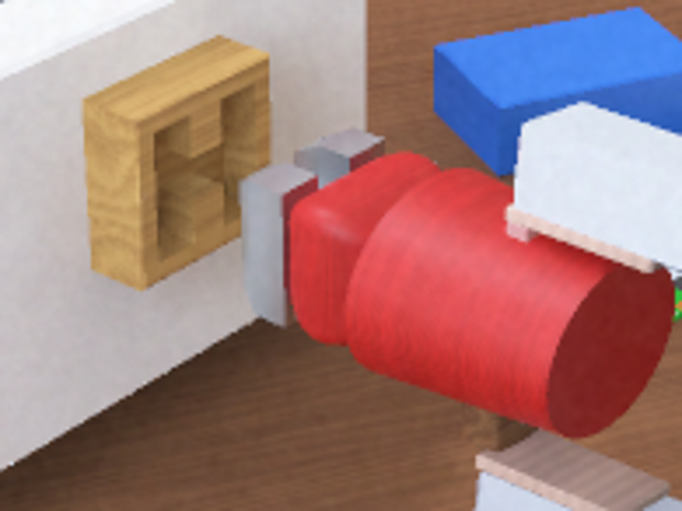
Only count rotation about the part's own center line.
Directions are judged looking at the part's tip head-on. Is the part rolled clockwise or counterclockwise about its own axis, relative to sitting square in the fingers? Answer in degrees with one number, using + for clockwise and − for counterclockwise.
9
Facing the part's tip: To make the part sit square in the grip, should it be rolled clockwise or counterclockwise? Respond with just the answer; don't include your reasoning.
Counterclockwise
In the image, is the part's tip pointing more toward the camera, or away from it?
Away
